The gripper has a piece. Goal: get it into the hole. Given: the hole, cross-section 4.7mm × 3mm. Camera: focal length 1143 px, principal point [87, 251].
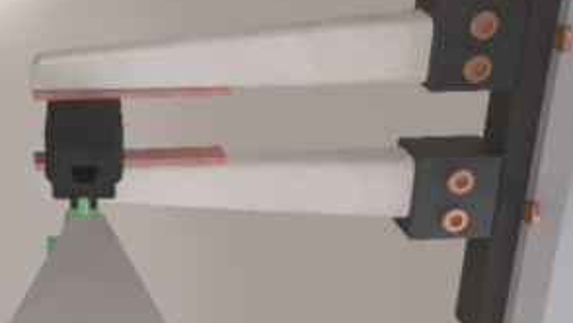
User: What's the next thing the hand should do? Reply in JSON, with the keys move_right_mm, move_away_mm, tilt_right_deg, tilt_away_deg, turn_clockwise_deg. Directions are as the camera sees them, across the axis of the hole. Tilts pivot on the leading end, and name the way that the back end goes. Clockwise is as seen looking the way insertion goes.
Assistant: {"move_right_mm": 0.0, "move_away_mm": 0.0, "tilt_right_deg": 0, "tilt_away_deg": 0, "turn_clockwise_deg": 0}
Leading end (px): [83, 199]
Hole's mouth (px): [83, 175]
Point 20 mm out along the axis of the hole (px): [83, 224]
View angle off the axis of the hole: 22°
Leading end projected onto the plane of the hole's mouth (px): [83, 175]
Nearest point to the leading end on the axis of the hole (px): [83, 199]
